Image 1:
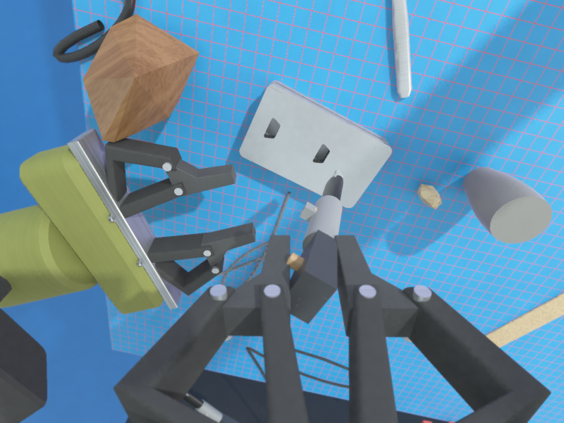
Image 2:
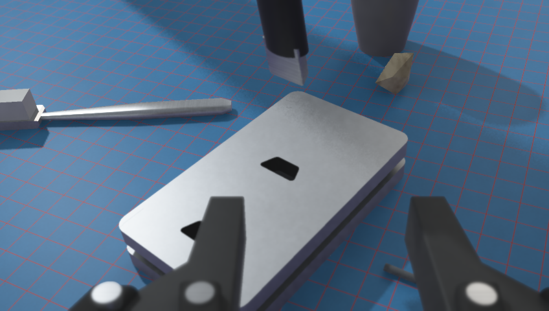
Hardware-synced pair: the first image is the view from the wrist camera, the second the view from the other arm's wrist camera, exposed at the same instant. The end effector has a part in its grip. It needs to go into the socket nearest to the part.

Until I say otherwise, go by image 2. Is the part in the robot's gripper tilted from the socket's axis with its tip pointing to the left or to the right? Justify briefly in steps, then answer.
Tip at (291, 74)
20 mm back along its center line: (281, 15)
If it were straight, that would be at (288, 10)
The difference has a component of 7.2 px to the left
At about 3.79 px/mm, that's 7.2 / 3.79 = 1.9 mm
Its rear end leans asin(1.9 / 20) = 5° that way, so its tip points to the right
Answer: right
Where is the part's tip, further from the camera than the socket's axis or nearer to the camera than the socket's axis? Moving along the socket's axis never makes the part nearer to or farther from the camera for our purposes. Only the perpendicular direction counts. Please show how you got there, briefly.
Image 2: tip at (291, 74), socket at (281, 167)
Image 1: tip at (335, 180), socket at (321, 154)
Let g be the gap along the axis, d the offset away from image 2's camera, and s the offset to the right in image 2
s ≈ 4.8 mm
In image 2 it looks 26.5 mm out along the axis: 0.75 g + 0.67 d - 0.01 s = 26.5
In image 1 it looks 6.8 mm across the axis (right is positive): 0.99 d + 0.17 s = 6.8
Solving: g = 30.0 mm, d = 6.0 mm
Answer: further
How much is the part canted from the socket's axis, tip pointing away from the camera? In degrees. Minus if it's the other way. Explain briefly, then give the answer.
If it were straight, the part would be seen about 58° from end-on
It's seen about 51° from end-on
Its rear end leans 58 - 51 = 7° nearer to the camera, so its tip points further from the camera
Answer: 7
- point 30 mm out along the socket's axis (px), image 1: (322, 174)
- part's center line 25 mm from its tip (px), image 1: (330, 198)
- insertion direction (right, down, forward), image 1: [0.09, -0.51, 0.86]
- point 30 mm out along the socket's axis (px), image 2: (275, 87)
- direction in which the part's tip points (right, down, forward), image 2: [0.16, 0.67, 0.73]
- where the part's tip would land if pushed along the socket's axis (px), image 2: (296, 153)
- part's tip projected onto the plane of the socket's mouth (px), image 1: (332, 159)
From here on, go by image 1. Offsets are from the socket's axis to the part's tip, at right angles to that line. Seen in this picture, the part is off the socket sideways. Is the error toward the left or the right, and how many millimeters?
Toward the right, 6.7 mm
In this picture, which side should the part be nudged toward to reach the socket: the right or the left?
It should be nudged toward the left.
